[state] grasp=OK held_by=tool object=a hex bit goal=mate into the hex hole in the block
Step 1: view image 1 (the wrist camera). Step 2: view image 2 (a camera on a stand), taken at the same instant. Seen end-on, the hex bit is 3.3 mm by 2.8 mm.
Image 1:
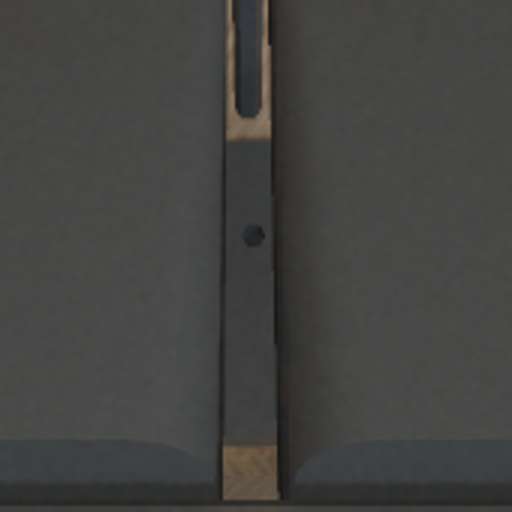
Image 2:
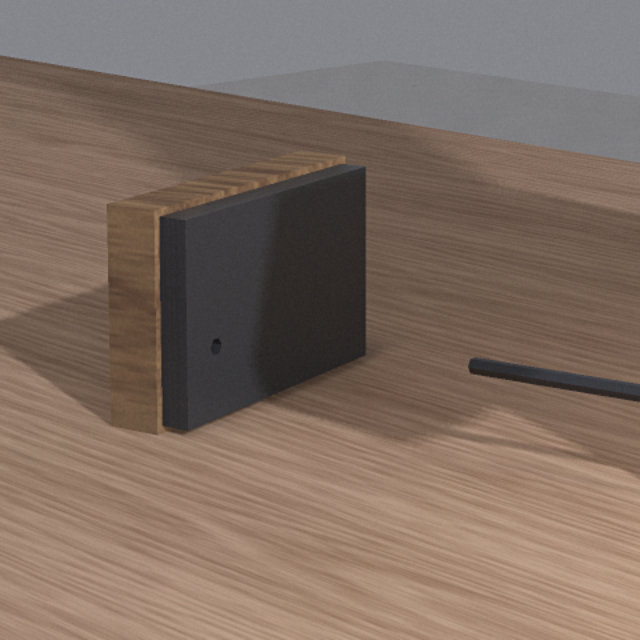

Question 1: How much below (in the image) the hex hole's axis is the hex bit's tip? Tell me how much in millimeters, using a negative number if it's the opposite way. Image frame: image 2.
-4.6
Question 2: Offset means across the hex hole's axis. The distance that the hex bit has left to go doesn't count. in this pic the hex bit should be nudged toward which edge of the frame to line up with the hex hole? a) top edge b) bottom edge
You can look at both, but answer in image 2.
b
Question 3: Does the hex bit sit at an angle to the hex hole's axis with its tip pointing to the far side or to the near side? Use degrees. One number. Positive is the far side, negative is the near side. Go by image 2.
0
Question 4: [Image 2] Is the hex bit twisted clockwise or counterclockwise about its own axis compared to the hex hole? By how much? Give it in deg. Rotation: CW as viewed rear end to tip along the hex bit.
Can't tell exactly from this view: probably between 10 degrees clockwise and 24 degrees counterclockwise. I'd look again from closer, or from another side.
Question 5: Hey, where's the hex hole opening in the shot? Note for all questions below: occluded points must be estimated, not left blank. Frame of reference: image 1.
(253, 235)
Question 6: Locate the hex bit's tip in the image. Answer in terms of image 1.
(248, 108)
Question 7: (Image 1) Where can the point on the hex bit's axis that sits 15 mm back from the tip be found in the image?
(247, 52)
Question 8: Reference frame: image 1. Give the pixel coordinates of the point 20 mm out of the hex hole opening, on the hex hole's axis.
(254, 187)
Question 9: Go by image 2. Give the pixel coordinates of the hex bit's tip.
(471, 365)
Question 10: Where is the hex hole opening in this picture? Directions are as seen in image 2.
(216, 346)
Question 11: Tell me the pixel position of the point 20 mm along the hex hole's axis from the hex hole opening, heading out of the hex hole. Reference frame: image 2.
(299, 361)
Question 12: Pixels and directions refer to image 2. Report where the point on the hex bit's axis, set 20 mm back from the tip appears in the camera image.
(568, 381)
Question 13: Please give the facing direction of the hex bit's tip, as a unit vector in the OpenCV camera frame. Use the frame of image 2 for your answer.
[-0.85, -0.09, 0.52]
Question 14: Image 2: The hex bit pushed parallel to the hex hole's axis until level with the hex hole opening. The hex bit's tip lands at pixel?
(219, 323)
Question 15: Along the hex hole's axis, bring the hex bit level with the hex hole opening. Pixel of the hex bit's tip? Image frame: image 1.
(246, 266)
